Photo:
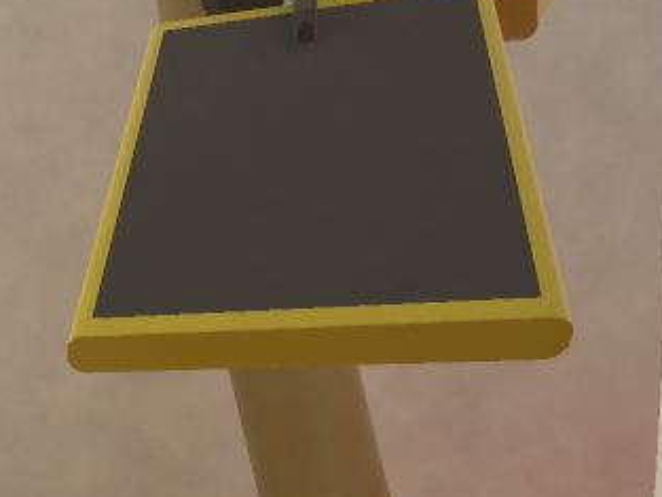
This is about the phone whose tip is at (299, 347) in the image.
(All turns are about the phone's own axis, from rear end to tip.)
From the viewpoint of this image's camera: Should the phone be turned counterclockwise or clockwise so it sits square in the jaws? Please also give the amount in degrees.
Counterclockwise, 11.6°
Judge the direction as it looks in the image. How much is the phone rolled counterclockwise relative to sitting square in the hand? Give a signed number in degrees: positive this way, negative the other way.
-11.6
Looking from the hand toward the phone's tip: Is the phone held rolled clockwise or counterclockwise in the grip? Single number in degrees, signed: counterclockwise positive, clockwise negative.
+11.6
